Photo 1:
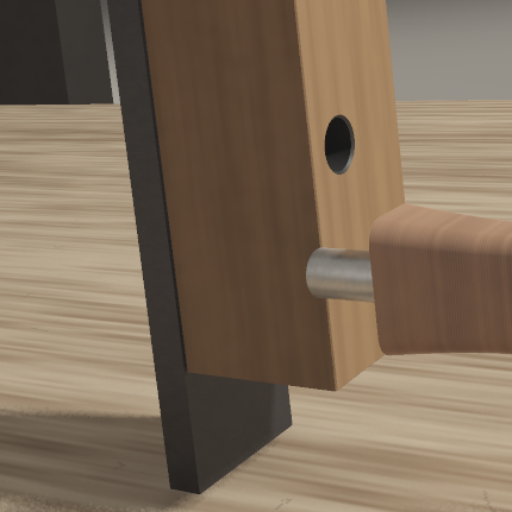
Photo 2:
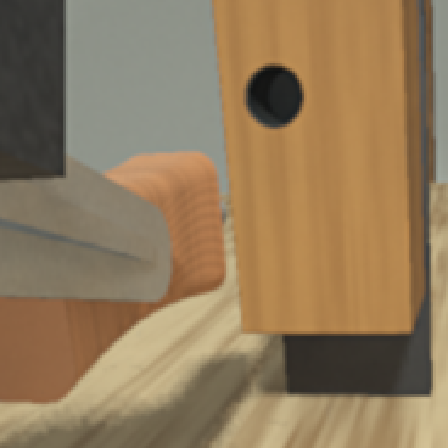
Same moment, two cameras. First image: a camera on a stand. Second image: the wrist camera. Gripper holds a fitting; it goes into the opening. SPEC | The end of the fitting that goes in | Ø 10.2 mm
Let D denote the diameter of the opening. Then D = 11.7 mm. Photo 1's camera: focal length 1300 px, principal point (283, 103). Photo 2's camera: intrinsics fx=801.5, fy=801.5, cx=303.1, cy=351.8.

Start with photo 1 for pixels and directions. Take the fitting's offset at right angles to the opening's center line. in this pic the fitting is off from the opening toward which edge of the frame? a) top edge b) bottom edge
b

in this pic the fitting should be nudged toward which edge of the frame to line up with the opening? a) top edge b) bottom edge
a

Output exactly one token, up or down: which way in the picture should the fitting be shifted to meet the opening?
up

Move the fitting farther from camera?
Yes
